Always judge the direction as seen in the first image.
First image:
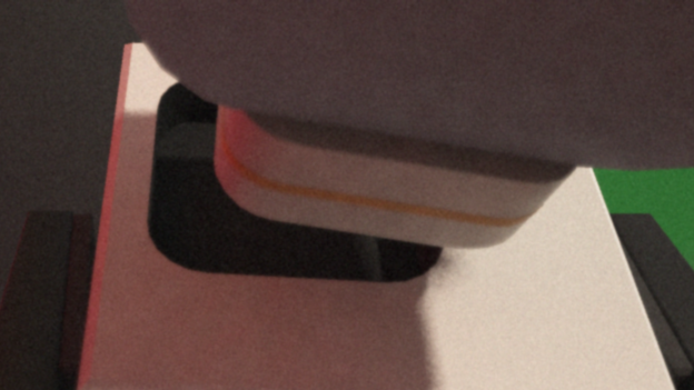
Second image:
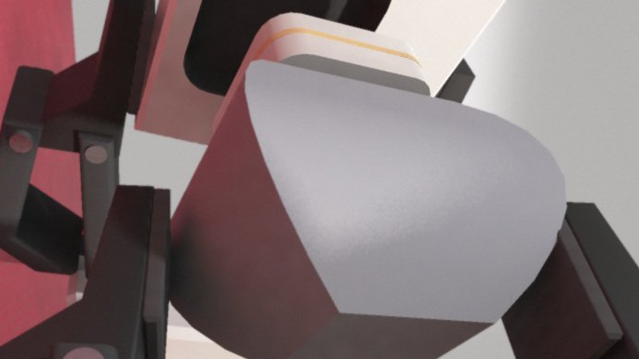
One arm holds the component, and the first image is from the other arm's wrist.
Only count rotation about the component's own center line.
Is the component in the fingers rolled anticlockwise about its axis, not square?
no
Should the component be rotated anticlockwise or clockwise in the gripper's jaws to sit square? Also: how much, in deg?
anticlockwise, 18 degrees
